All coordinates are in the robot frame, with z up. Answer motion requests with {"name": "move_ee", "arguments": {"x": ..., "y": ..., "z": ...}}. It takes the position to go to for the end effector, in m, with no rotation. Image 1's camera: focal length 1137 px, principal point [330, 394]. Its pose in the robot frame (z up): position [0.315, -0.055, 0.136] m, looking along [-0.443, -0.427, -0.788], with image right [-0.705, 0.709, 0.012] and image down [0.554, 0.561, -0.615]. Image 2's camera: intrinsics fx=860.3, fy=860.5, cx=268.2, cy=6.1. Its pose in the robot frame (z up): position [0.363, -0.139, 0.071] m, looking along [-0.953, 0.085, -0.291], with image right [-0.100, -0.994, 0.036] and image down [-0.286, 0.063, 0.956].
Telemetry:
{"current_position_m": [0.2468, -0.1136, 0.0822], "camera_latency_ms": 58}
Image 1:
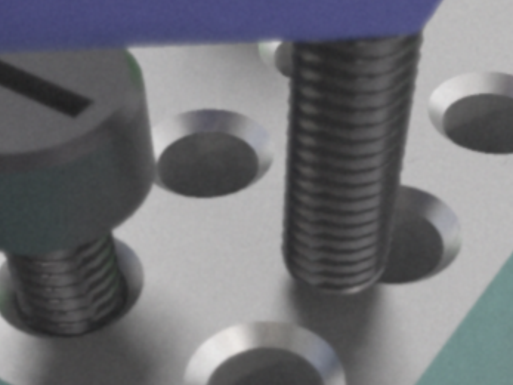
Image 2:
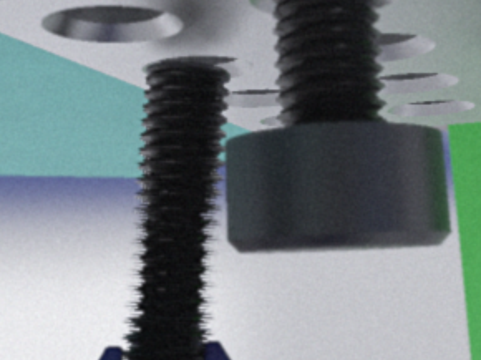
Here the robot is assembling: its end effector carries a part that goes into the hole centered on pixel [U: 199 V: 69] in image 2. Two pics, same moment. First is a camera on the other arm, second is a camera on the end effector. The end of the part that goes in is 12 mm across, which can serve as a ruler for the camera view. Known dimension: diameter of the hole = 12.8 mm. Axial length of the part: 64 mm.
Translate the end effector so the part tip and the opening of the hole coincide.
{"name": "move_ee", "arguments": {"x": 0.2376, "y": -0.1134, "z": 0.0800}}
